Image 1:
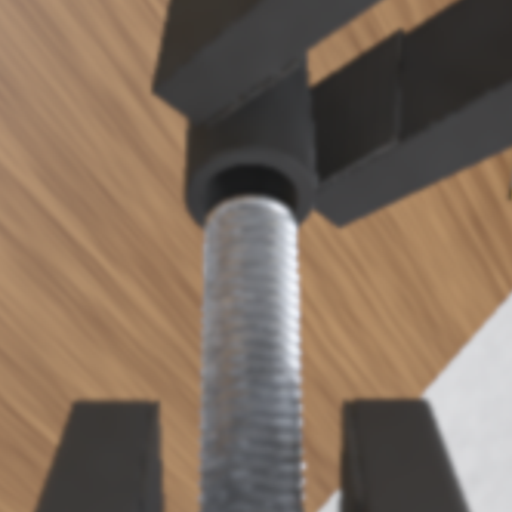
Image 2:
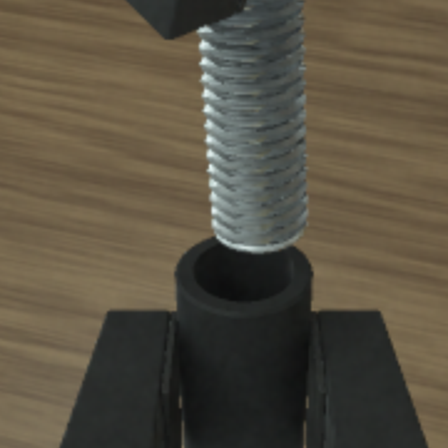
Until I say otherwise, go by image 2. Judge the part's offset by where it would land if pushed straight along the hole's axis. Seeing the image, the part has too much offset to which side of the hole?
The right
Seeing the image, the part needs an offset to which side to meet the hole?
The left
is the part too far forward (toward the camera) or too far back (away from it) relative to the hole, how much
too far forward, 1.7 mm
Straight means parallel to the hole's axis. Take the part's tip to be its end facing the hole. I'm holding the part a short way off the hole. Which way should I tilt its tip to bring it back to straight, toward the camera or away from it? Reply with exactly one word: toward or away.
away
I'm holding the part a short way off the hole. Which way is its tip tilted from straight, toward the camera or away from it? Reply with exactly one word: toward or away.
toward
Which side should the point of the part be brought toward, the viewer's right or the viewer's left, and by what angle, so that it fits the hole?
The viewer's left, 3°
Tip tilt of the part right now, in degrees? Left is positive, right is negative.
-3°
